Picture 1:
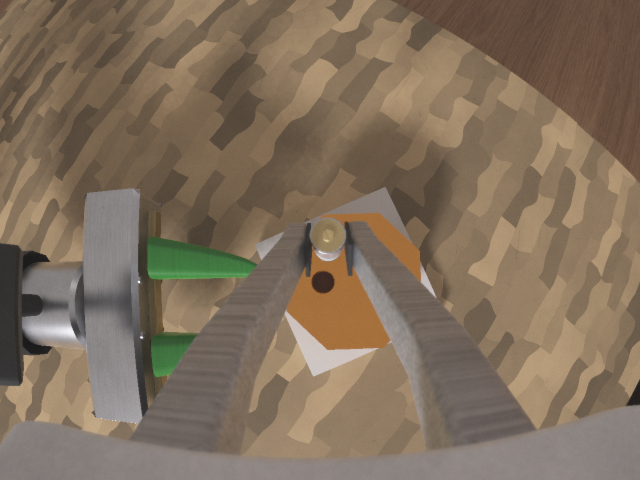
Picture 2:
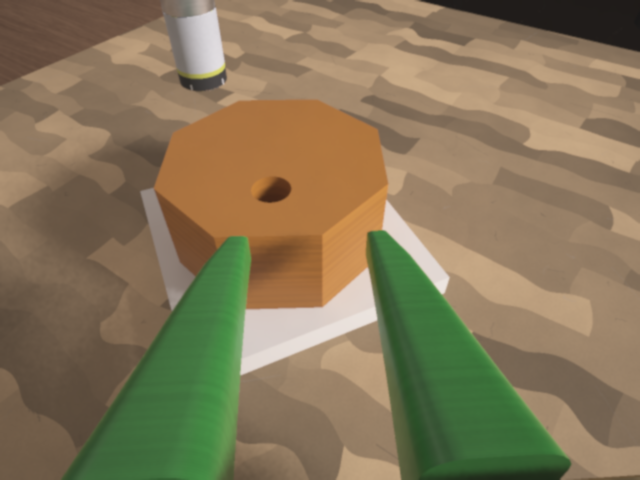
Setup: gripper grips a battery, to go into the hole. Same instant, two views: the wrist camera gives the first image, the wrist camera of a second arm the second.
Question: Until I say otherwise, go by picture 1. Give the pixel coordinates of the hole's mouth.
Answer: x=322, y=282

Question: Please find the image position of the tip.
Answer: x=328, y=247

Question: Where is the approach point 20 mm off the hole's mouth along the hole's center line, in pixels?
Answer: x=322, y=281

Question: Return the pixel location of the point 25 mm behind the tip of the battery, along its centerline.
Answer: x=328, y=242

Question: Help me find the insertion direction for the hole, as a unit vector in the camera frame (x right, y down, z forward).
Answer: [0.03, 0.12, 0.99]

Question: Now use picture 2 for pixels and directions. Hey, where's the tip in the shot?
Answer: x=203, y=80

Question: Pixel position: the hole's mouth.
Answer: x=271, y=189

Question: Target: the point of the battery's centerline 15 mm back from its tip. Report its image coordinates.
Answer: x=193, y=31

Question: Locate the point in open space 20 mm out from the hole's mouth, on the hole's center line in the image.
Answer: x=266, y=144

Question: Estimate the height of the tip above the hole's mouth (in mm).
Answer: 41

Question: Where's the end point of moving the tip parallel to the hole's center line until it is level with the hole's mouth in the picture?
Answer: x=224, y=182

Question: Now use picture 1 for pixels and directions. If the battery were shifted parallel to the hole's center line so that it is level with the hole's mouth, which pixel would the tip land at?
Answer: x=328, y=254

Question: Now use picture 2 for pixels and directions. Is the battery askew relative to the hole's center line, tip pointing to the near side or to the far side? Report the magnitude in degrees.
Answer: 0°

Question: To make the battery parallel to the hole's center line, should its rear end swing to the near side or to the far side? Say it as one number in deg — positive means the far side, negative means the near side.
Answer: 0

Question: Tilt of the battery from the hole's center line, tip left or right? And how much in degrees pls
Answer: 0°

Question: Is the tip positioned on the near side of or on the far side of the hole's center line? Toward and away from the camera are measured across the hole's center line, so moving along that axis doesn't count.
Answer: far side

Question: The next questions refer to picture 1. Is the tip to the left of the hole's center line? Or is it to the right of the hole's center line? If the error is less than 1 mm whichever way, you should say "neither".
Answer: right

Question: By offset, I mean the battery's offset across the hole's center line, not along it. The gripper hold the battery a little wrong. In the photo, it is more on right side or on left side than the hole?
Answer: Right side

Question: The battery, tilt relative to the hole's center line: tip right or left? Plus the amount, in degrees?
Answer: 0°
